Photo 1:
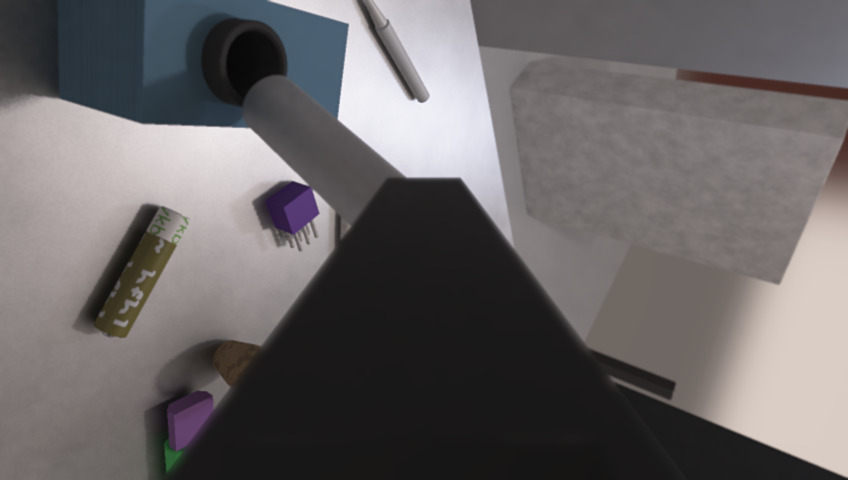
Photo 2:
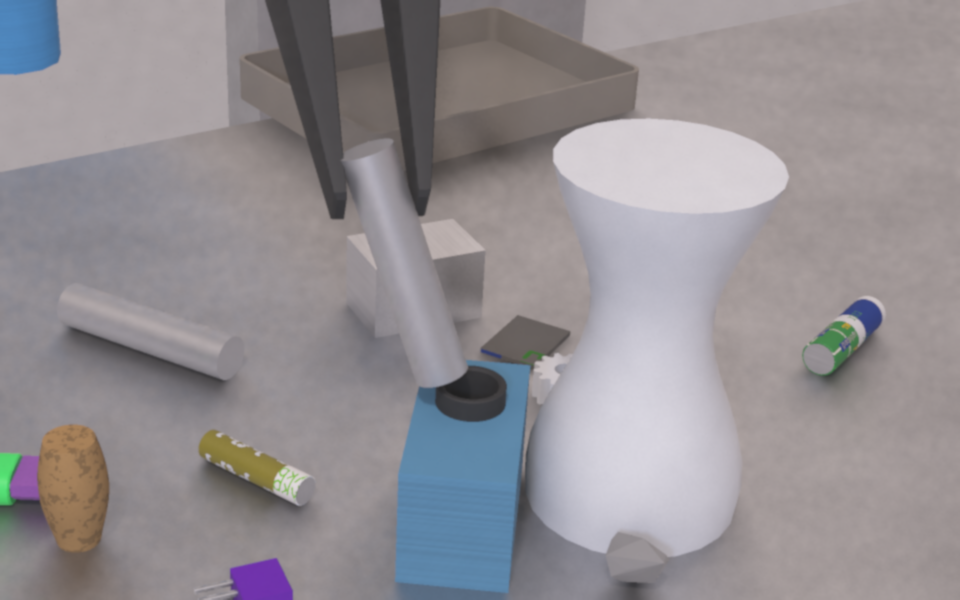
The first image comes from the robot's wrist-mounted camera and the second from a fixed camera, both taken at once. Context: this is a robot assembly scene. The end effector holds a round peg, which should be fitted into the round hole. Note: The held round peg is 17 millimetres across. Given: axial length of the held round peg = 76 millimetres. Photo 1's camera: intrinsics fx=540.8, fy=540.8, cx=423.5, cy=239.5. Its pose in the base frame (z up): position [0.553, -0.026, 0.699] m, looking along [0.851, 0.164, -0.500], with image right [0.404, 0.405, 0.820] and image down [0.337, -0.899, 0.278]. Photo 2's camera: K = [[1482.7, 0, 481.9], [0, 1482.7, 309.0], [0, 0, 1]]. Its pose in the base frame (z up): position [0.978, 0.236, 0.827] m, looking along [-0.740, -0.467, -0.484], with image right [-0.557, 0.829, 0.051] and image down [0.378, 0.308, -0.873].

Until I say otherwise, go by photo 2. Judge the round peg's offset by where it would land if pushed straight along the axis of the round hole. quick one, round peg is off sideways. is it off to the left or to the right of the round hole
to the left
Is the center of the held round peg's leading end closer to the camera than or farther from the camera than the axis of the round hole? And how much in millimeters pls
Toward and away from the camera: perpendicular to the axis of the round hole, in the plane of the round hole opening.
closer, 2.0 mm
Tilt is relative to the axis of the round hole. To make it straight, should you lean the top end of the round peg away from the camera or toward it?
toward
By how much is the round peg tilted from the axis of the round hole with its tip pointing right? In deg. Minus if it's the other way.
19.6
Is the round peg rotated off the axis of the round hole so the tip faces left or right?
right
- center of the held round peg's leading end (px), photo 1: (271,104)
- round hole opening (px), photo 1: (256,66)
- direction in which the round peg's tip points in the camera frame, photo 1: [-0.66, -0.60, 0.45]
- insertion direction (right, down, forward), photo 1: [-0.82, -0.28, 0.50]
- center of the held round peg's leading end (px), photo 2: (442,374)
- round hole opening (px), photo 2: (471,383)
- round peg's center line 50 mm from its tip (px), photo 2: (393,229)
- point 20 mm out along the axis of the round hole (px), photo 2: (474,328)
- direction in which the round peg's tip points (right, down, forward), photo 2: [0.29, 0.89, 0.36]
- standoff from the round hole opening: 4.0 mm
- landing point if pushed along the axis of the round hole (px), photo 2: (441,385)
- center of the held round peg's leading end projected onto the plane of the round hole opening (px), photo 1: (261,102)
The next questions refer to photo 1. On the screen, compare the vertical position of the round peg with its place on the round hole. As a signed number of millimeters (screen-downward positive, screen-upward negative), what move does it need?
-9.1 mm
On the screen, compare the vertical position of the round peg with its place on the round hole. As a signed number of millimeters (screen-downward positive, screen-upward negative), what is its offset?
+9.1 mm
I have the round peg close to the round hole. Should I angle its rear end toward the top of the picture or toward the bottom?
Top
